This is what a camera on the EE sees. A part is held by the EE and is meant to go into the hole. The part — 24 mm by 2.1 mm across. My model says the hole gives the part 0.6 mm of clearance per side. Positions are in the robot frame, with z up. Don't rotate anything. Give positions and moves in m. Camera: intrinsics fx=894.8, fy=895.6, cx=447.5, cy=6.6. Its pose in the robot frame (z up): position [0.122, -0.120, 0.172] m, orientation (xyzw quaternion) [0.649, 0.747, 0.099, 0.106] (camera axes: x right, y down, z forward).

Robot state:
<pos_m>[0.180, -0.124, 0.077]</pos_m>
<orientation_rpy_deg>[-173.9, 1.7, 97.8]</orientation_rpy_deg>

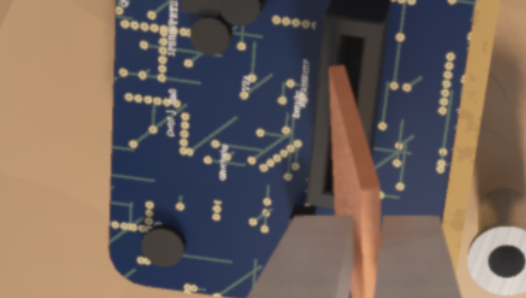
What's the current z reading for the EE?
0.077

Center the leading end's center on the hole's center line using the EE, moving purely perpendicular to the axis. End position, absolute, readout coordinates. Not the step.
[0.177, -0.124, 0.077]
